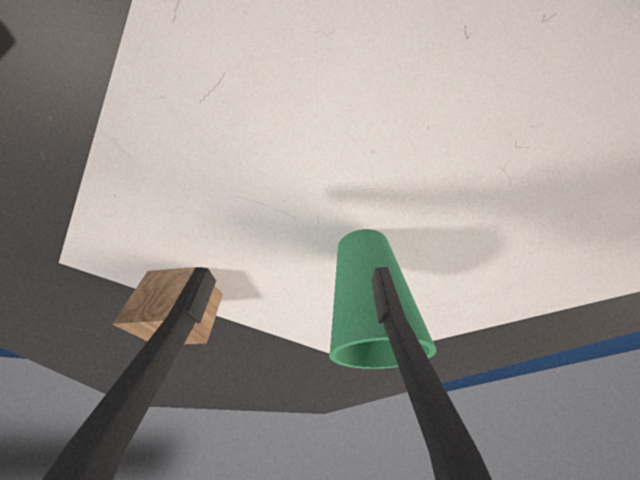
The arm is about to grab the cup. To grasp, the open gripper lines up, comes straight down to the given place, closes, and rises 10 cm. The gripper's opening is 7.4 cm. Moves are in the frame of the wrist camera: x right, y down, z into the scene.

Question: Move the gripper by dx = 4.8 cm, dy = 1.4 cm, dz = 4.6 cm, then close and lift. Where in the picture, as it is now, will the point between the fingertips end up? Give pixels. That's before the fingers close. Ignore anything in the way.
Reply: [372, 284]

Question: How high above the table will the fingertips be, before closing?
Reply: 4.6 cm

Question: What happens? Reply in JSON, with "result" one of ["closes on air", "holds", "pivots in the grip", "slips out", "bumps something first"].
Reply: {"result": "holds"}
